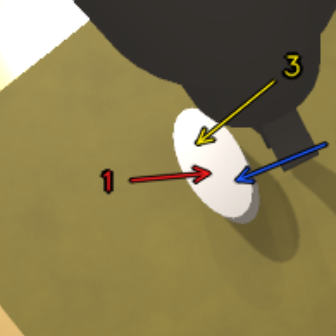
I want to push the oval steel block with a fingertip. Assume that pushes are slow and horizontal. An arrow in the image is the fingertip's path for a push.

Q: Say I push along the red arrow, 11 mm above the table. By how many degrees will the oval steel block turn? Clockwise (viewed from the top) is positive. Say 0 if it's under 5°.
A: 0
